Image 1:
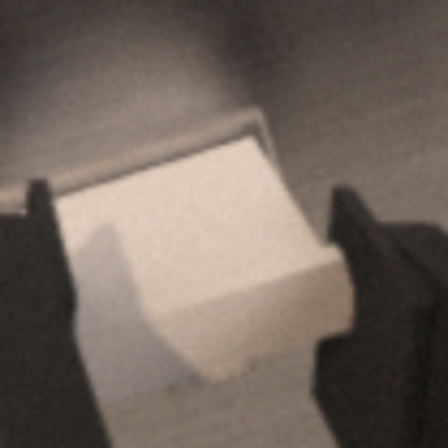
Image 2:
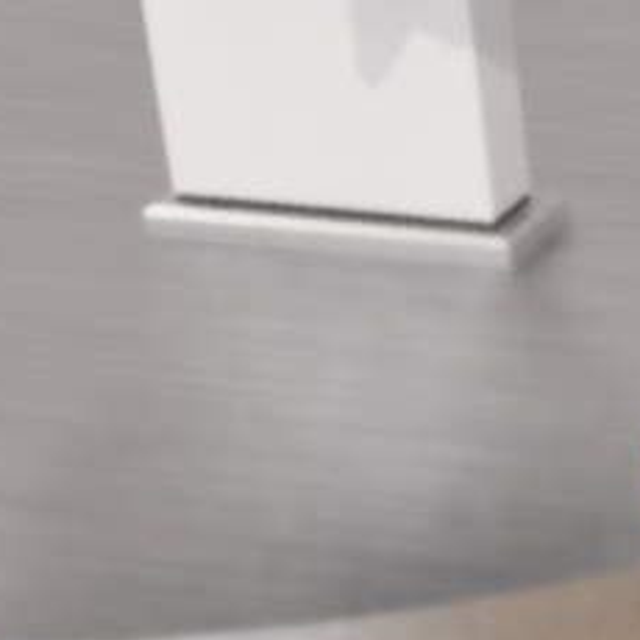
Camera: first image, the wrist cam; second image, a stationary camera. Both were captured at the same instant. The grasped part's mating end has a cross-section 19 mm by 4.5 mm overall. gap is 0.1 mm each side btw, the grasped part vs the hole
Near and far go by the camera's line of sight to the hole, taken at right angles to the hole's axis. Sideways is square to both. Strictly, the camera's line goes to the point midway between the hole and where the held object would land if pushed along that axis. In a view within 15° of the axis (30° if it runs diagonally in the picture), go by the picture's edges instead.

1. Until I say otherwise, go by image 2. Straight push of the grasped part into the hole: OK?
Yes. It's lined up and straight, so slide it straight in.
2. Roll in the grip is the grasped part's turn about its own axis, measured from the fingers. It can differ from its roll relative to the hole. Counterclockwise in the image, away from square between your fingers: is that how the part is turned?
Yes
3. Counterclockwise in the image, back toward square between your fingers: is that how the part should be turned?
No
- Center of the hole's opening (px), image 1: (141, 196)
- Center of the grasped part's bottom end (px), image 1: (142, 197)
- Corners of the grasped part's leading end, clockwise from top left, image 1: (17, 209), (250, 134), (266, 185), (35, 258)
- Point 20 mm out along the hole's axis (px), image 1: (191, 319)
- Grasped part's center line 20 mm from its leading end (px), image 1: (191, 320)
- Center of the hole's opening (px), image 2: (352, 198)
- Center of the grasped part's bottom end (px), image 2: (351, 195)
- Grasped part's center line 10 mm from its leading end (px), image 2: (326, 12)
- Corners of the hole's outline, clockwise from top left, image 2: (173, 200), (216, 168), (535, 197), (496, 230)
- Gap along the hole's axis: 0.2 mm
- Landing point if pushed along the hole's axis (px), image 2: (352, 199)
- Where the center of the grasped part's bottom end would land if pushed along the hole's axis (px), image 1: (141, 196)
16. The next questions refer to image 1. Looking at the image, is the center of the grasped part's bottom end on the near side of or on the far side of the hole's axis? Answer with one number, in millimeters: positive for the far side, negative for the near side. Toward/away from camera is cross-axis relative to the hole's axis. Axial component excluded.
0.0
